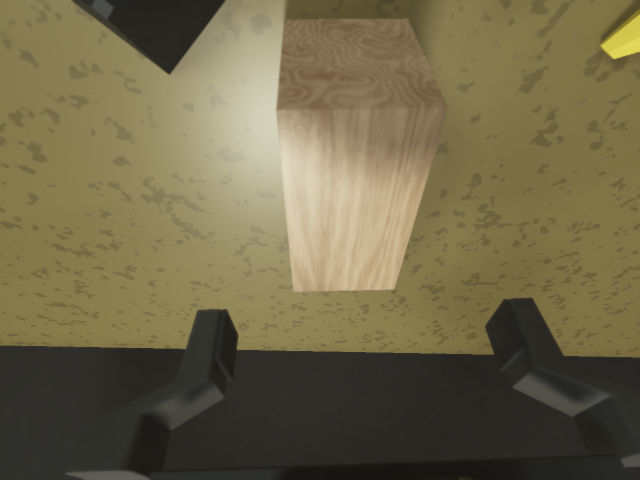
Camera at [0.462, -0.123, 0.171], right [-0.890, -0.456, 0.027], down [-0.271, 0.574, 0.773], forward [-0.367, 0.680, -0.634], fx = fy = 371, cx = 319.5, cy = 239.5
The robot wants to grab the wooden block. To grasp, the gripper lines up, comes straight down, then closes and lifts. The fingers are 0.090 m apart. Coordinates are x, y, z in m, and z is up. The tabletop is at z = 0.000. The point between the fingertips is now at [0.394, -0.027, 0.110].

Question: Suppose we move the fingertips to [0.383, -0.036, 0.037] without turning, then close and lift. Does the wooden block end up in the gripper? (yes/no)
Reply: yes

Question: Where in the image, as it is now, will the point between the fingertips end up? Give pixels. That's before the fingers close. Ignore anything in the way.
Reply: [378, 171]

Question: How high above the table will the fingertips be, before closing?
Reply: 0.037 m

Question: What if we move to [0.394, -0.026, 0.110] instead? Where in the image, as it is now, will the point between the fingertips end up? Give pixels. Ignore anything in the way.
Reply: [361, 319]

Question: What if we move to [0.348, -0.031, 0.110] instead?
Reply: [469, 336]

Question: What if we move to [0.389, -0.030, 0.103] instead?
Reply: [377, 298]

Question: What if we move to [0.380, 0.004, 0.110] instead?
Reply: [352, 355]

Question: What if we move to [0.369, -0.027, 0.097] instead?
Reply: [413, 299]

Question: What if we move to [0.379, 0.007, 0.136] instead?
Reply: [354, 426]

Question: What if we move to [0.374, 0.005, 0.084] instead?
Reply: [356, 305]

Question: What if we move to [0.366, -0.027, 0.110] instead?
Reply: [425, 331]
